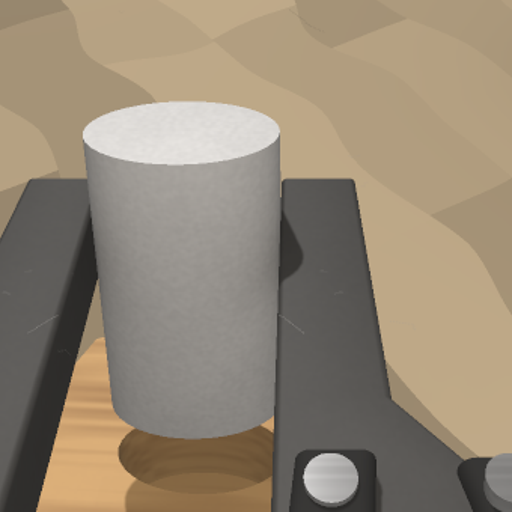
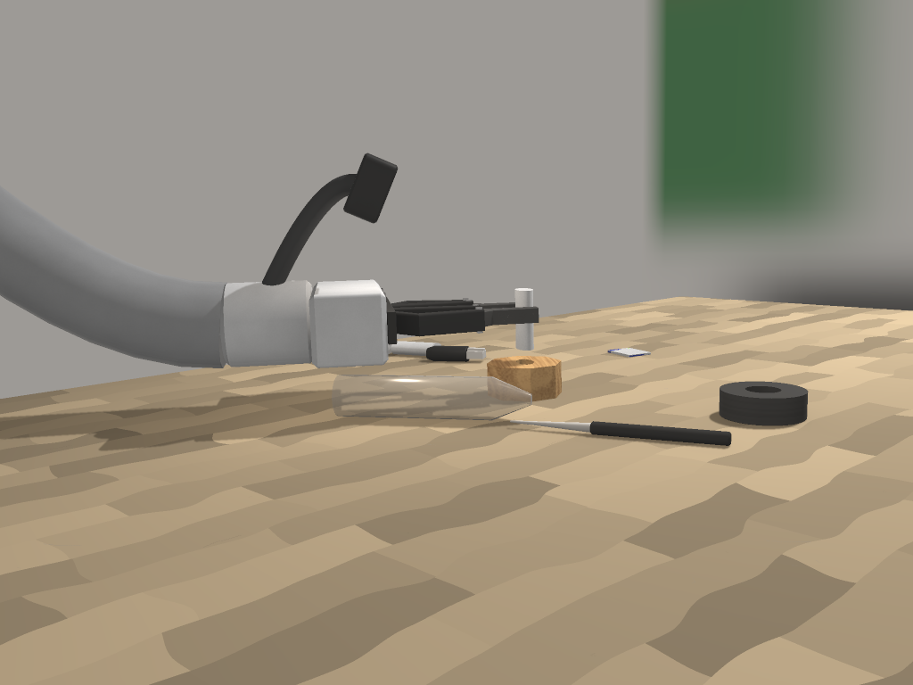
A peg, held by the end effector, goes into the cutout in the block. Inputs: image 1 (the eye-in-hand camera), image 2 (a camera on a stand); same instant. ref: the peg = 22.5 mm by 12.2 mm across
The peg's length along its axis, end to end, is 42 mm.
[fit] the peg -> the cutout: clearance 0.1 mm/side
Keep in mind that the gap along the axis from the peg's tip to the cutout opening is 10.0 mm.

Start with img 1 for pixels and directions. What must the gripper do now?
Turn the peg 3.0° clockwise, as seen from its tail end. Then guide it straight in.

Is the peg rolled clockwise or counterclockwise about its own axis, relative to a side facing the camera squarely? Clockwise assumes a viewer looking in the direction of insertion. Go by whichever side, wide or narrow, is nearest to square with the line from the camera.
clockwise
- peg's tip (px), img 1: (197, 398)
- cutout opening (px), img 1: (201, 451)
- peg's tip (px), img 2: (524, 348)
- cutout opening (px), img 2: (525, 361)
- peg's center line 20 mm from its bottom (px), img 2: (524, 320)
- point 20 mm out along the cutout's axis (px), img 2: (524, 334)
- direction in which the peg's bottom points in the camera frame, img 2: [0.03, 0.99, 0.15]
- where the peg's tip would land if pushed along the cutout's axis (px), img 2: (525, 361)
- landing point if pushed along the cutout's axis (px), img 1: (201, 451)
